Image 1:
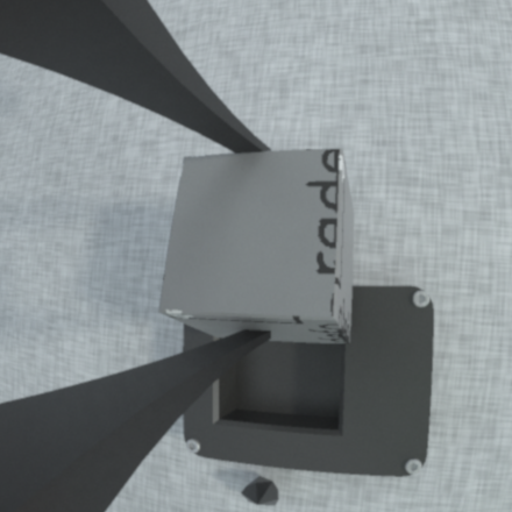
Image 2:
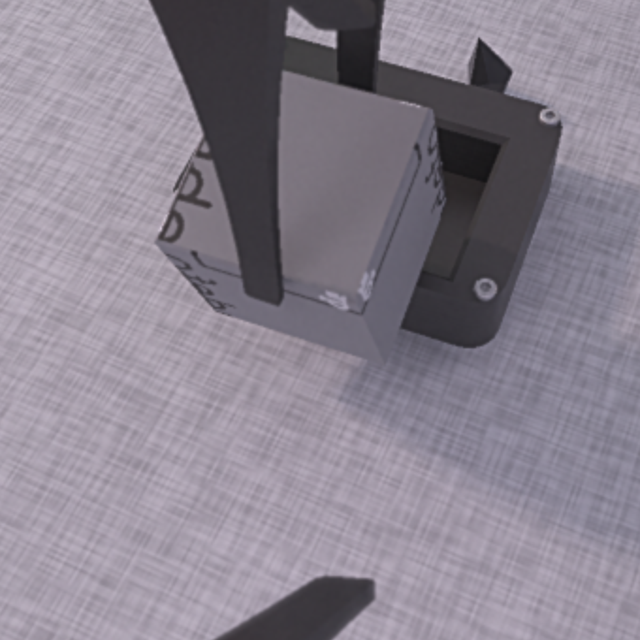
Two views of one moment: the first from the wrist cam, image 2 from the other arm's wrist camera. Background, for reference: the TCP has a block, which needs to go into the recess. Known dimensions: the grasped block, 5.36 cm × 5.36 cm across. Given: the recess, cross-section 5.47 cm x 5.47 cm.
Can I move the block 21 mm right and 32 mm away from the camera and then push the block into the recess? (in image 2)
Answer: No. Swing the block's tail end 7° right and 10° away from the camera, pivoting on its leading end. Then make that move, and push it straight in.
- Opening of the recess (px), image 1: (276, 365)
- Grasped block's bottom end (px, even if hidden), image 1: (286, 276)
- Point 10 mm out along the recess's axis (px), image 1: (269, 368)
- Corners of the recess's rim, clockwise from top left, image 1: (218, 300), (341, 302), (338, 431), (217, 420)
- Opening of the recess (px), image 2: (395, 181)
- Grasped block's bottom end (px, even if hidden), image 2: (332, 256)
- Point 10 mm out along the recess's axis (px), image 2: (394, 161)
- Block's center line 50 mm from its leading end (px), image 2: (296, 180)
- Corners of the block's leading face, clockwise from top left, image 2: (284, 158), (443, 203), (384, 363), (219, 310)
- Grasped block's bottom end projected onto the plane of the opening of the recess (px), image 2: (333, 270)
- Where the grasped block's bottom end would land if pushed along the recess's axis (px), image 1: (291, 277)

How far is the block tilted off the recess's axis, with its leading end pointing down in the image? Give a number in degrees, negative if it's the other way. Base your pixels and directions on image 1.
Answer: +12

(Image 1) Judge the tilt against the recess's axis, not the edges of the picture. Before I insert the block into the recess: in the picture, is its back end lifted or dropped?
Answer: Lifted
